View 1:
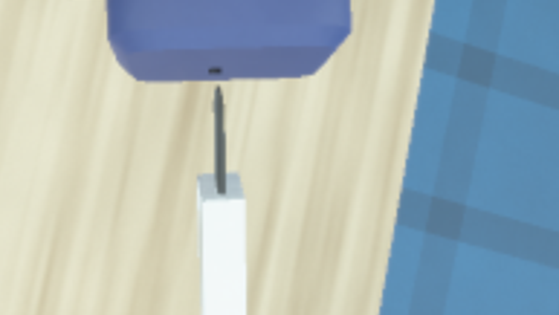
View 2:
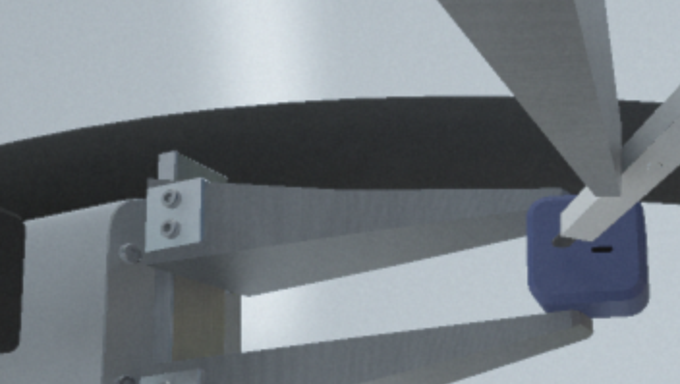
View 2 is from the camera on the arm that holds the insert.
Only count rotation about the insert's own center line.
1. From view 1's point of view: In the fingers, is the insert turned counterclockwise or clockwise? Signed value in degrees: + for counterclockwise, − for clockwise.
1
